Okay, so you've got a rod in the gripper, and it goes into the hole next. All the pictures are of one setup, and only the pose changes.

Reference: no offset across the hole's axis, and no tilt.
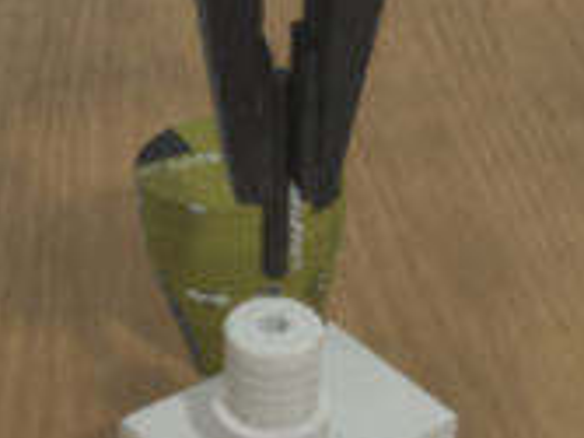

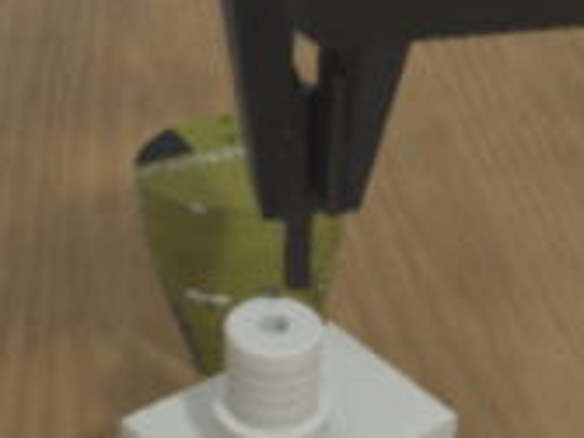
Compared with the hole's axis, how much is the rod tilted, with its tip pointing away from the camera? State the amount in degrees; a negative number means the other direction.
0
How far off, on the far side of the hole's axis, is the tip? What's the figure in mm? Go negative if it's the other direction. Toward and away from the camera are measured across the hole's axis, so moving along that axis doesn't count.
1.7

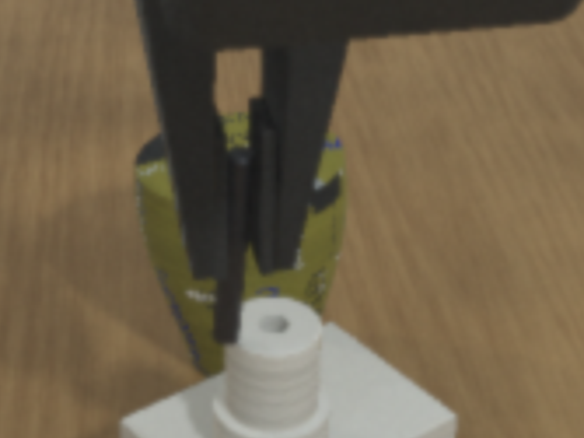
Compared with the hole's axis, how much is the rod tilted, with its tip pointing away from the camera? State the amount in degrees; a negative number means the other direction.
3
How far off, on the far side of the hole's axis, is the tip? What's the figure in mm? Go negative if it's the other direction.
-4.4

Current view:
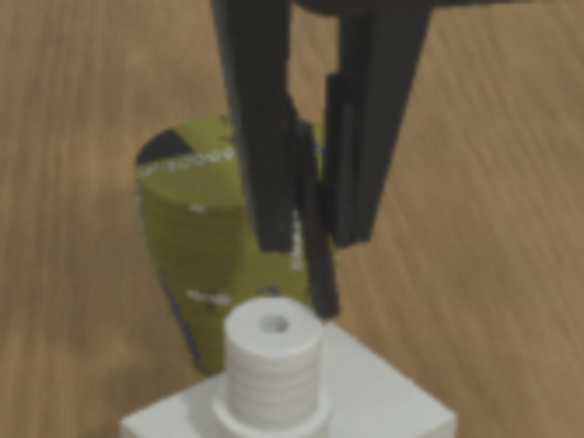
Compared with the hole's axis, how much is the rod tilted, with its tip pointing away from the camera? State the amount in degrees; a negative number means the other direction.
2
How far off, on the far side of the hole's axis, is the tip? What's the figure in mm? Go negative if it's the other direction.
2.7

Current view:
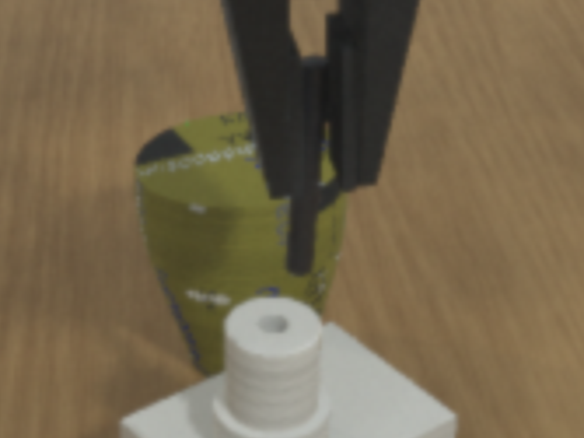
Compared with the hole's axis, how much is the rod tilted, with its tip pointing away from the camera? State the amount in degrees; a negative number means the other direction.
-5
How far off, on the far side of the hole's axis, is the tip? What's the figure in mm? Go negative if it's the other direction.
-0.8

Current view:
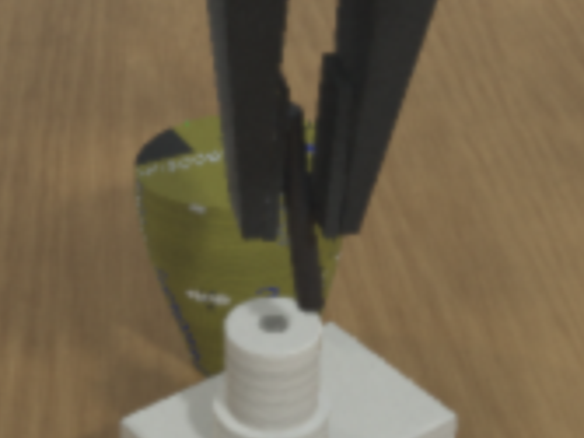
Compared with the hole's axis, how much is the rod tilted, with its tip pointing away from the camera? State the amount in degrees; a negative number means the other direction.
2
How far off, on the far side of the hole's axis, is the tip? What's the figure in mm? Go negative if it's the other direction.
-7.4

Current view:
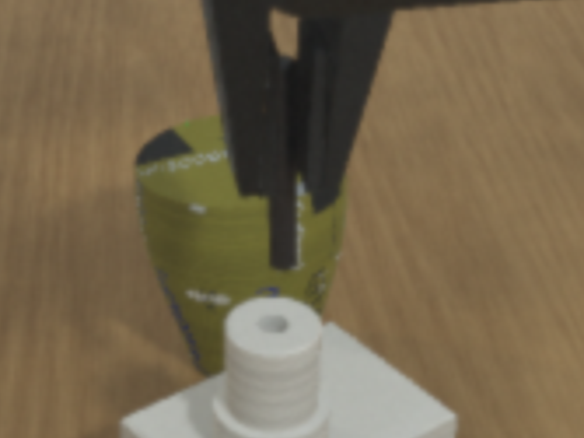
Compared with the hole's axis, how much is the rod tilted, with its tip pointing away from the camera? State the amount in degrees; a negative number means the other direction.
-1
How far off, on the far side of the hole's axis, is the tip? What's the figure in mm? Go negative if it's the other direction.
-1.3

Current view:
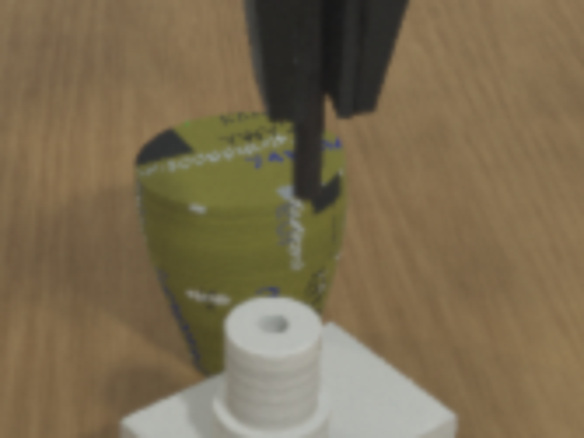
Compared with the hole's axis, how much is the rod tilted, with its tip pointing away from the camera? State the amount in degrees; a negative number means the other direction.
3
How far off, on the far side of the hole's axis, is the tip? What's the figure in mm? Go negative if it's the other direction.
-5.6
